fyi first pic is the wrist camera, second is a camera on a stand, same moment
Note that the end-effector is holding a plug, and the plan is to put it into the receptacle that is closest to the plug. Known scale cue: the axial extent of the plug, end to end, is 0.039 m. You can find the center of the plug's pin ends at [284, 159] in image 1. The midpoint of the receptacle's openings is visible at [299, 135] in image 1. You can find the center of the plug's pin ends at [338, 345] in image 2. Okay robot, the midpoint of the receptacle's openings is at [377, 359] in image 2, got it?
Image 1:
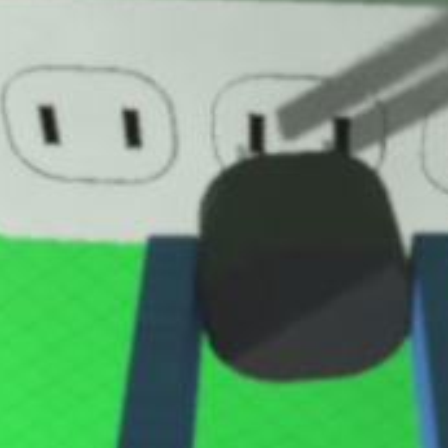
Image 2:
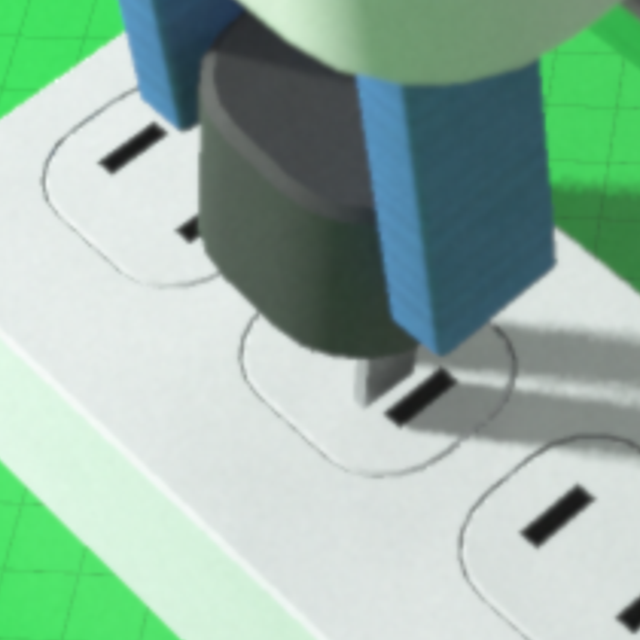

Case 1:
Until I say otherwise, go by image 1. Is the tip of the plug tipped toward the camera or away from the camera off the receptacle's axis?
Away
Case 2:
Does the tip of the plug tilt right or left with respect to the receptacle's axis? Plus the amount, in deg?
Left, 8°
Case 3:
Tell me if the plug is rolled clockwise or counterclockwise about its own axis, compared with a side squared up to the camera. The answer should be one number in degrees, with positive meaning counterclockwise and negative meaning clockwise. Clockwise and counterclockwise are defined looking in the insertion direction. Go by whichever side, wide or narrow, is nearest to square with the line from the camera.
-7
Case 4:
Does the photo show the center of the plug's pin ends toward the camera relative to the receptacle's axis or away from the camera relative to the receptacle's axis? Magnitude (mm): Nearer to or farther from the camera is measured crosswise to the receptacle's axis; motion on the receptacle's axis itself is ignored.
Away, 3 mm
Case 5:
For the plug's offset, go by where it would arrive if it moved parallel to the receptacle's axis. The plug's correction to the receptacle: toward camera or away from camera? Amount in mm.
Toward camera, 3 mm.
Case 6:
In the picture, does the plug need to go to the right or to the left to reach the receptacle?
It needs to go to the right.
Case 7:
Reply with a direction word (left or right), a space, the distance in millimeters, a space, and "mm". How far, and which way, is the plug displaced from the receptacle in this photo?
left 2 mm
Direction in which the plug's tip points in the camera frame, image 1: [-0.10, -0.62, 0.78]
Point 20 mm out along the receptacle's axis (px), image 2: [346, 228]
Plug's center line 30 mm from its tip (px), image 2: [352, 151]
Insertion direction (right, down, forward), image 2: [0.08, 0.69, 0.72]
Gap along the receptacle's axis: 3 mm
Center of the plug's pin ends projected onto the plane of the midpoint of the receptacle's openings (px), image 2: [343, 362]
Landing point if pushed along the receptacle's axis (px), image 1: [285, 148]
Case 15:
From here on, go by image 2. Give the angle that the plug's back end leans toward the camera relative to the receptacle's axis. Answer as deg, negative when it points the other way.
+5
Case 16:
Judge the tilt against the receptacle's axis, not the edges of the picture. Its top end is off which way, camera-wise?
Toward the camera.
